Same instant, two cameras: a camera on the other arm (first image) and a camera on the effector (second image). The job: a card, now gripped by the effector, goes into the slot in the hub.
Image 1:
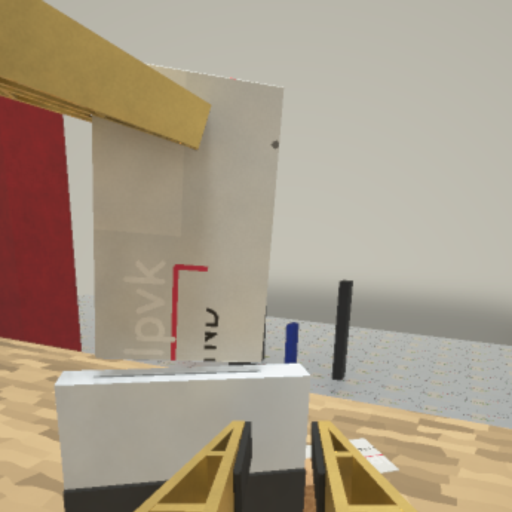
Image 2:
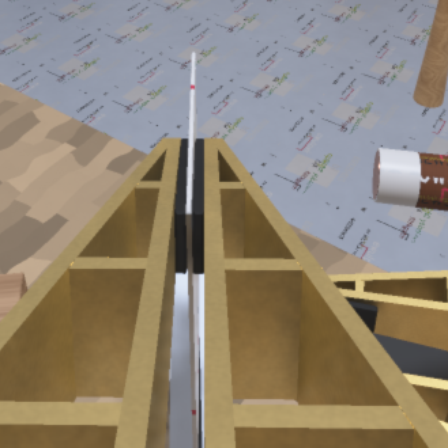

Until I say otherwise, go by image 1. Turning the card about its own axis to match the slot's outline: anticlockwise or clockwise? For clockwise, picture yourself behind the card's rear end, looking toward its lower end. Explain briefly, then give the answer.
Across its lower end, its midline runs from (100, 358) to (257, 362)
Matched to the slot, that would run from (99, 359) to (256, 361)
So it's rolled about 2° clockwise
=> anticlockwise
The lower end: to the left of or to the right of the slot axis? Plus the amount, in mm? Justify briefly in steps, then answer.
Lower end at (181, 360), slot at (180, 373)
Gap along the axis ≈ 4.7 mm
Pushed straight in, it lands at (182, 373)
Its miss has a component of 1.4 px to the right
Scale that way ≈ 3.04 px/mm
Offset = 1.4 / 3.04 = 0.5 mm
=> right, 0.5 mm
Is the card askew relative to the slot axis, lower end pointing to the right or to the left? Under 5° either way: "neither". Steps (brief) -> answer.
Lower end at (181, 360)
50 mm back along its center line: (187, 203)
If it were straight, that would be at (179, 203)
The difference has a component of 8.3 px to the right
At about 3.36 px/mm, that's 8.3 / 3.36 = 2.5 mm
Its rear end leans asin(2.5 / 50) = 3° that way, so its lower end points to the left
=> neither
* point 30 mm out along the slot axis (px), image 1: (179, 284)
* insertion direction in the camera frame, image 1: [-0.04, 0.96, 0.27]
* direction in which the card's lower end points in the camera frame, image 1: [-0.09, 0.96, 0.26]
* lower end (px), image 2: (197, 382)
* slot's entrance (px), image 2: (197, 394)
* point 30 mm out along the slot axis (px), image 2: (196, 325)
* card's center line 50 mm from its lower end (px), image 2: (194, 246)
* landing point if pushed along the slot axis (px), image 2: (197, 392)
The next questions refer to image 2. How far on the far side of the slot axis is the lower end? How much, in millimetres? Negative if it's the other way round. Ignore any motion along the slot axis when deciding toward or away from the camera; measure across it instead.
0.5
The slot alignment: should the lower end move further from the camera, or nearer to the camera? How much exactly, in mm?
nearer, 0.5 mm
